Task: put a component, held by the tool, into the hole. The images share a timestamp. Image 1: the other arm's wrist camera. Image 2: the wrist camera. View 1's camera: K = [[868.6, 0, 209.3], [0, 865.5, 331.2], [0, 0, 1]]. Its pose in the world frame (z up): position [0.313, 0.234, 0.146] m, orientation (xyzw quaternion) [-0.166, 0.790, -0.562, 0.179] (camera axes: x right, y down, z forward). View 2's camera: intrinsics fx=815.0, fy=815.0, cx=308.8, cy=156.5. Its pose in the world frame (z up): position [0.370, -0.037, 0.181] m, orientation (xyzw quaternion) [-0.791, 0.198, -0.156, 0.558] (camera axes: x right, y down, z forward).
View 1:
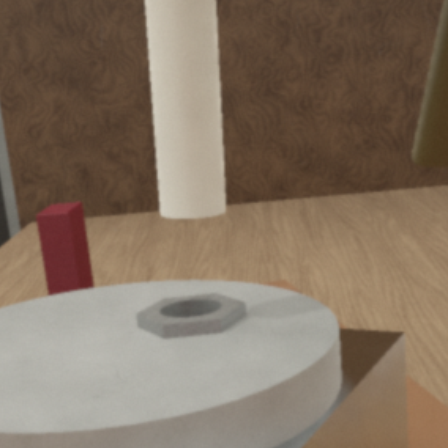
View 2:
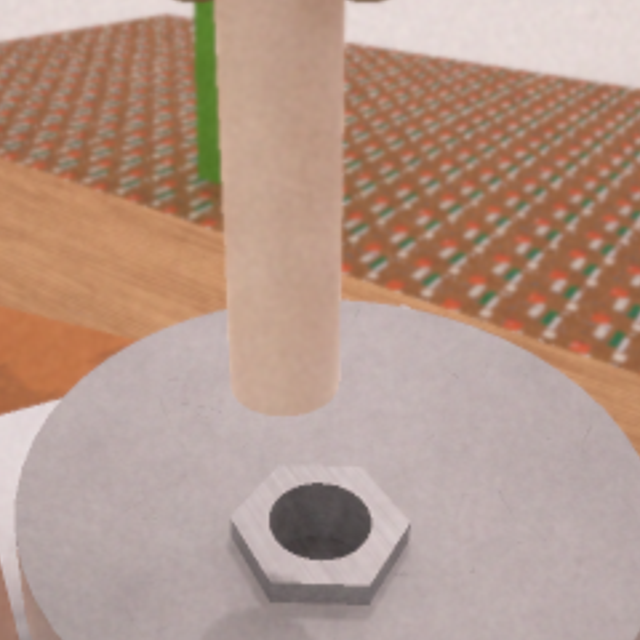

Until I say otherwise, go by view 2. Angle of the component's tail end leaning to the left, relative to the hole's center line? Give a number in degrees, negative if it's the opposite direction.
1
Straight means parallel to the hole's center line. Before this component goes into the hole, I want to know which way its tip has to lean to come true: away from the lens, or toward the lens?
Toward the lens
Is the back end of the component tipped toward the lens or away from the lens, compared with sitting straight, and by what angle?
Toward the lens, 2°
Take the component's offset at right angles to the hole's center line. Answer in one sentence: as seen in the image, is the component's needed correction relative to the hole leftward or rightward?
Its needed correction is rightward.
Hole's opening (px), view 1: (190, 308)
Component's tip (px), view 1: (193, 212)
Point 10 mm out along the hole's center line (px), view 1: (186, 270)
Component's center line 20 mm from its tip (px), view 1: (188, 128)
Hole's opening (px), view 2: (320, 519)
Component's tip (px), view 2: (285, 380)
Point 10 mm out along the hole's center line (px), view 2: (322, 467)
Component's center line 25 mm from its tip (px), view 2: (283, 226)
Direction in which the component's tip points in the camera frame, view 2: [0.00, 0.93, 0.36]
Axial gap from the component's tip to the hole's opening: 25.4 mm
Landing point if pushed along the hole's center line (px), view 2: (282, 519)
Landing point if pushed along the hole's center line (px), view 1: (203, 312)
